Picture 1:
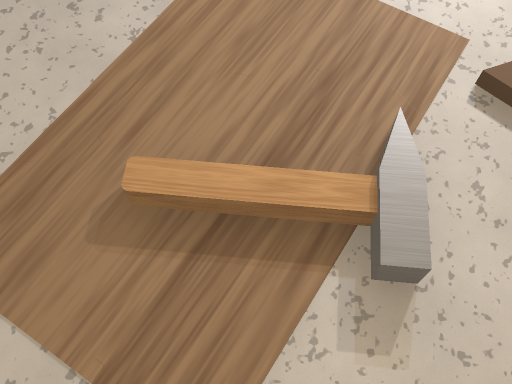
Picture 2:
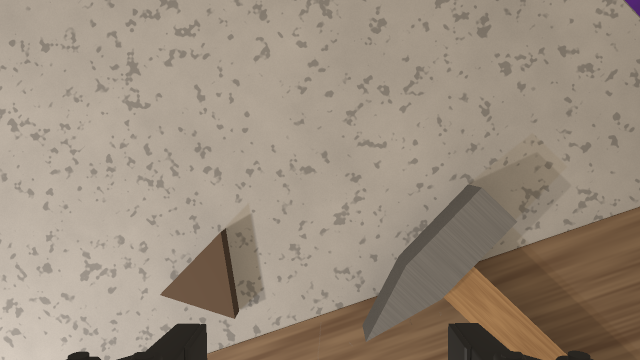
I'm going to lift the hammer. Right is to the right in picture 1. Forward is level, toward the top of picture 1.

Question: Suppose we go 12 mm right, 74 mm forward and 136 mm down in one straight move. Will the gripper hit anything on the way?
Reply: No.
